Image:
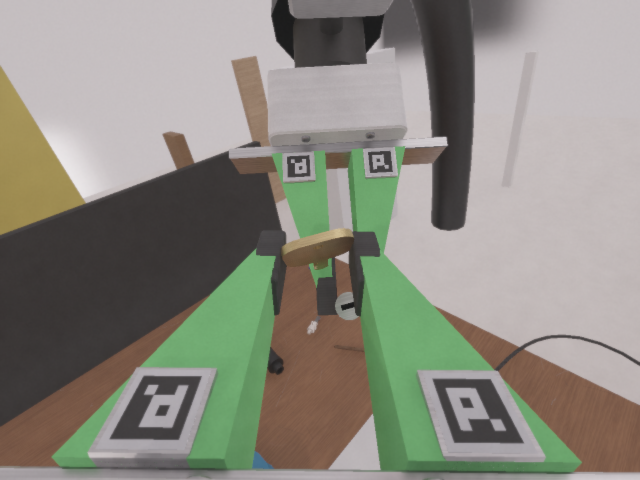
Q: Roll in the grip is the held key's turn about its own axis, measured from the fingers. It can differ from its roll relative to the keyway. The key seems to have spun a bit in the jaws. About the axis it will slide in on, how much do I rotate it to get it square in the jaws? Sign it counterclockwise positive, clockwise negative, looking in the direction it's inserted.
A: -15.6°
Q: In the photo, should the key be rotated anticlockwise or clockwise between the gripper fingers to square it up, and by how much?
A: It should be rotated 15.6° clockwise between the fingers.
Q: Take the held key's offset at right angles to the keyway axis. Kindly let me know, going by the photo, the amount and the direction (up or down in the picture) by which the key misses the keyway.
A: Up, 18.6 mm
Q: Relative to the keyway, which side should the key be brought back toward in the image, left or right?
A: Right
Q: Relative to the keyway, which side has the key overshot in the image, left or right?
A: Left
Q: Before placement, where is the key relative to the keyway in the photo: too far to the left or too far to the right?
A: It's too far to the left.
